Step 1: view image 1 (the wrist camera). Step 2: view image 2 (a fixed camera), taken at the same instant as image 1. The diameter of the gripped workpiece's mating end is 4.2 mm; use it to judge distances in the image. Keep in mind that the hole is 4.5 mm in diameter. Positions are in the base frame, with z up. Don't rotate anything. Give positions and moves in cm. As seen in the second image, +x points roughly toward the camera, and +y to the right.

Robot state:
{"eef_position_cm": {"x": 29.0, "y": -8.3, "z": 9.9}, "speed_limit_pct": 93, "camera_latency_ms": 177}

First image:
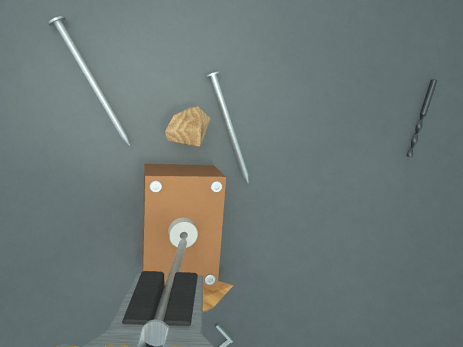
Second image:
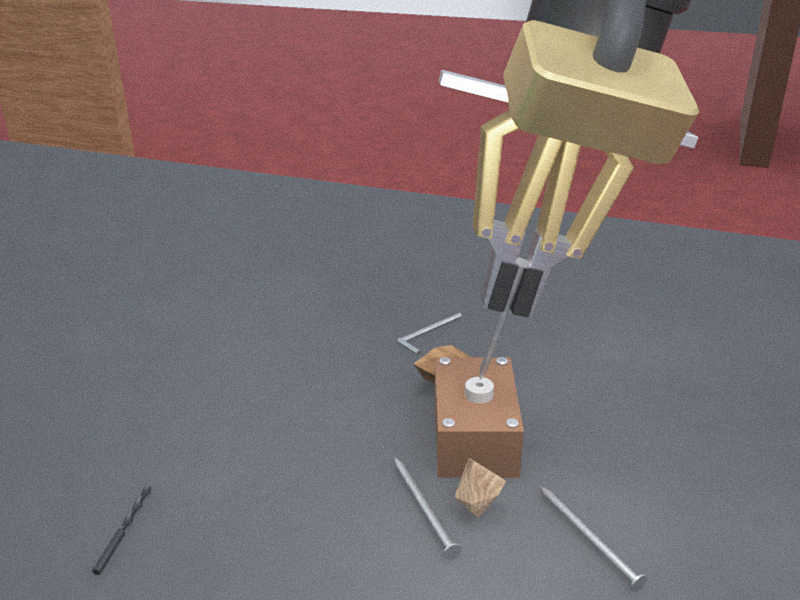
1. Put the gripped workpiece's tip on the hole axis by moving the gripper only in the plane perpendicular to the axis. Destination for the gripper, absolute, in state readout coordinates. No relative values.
{"x": 29.0, "y": -8.3, "z": 9.9}
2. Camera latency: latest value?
177 ms
